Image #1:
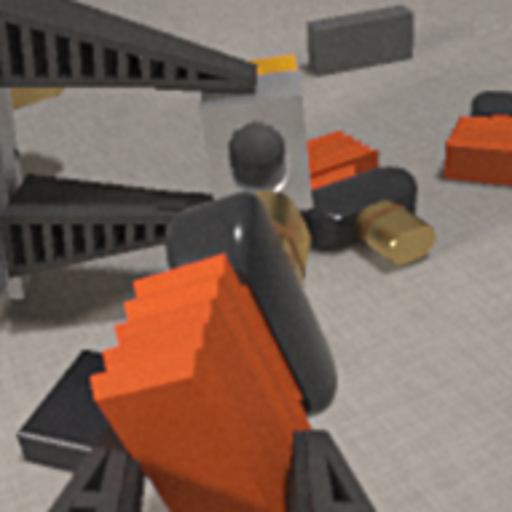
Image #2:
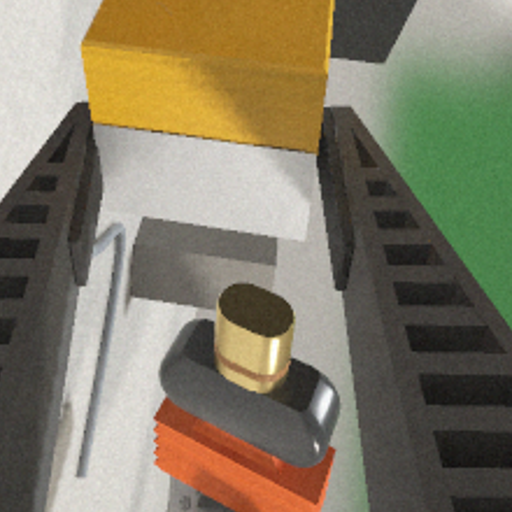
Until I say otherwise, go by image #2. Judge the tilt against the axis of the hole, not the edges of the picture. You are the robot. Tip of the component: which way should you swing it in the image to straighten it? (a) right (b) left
b
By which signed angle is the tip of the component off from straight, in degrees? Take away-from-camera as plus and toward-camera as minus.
+8°
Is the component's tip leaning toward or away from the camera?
It's leaning away from the camera.
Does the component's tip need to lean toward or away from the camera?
It needs to lean toward the camera.
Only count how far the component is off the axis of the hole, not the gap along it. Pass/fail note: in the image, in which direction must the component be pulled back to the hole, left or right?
Left
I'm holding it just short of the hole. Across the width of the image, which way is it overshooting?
To the right.
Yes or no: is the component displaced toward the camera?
No
